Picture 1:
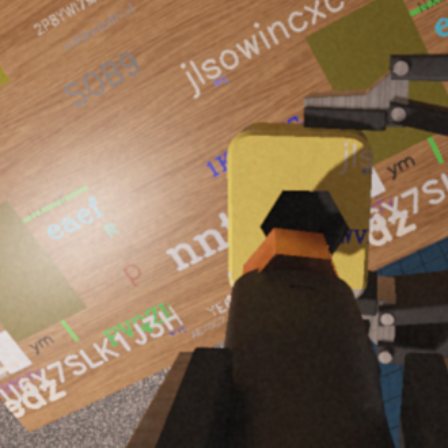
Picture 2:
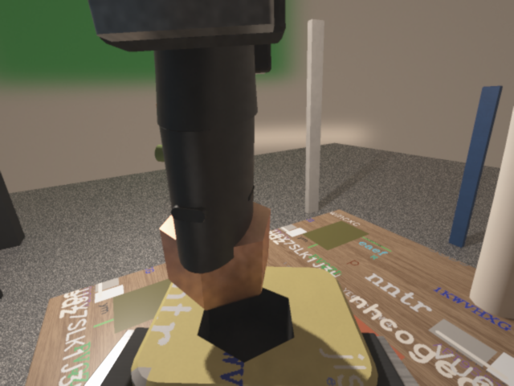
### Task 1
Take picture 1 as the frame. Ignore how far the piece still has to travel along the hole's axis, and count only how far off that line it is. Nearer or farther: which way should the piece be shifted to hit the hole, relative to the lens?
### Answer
Nearer
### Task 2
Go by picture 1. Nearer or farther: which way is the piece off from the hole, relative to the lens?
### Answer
Farther
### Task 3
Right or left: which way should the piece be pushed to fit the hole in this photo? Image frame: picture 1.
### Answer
It should be pushed to the right.
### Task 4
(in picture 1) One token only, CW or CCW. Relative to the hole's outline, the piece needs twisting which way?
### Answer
CCW
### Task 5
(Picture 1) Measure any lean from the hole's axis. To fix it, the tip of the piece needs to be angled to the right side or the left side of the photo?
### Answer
It needs to be angled to the right side.
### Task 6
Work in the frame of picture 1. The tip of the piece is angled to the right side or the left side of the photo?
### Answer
It is angled to the left side.
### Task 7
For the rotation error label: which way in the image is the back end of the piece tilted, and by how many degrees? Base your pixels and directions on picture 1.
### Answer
Right, 8°
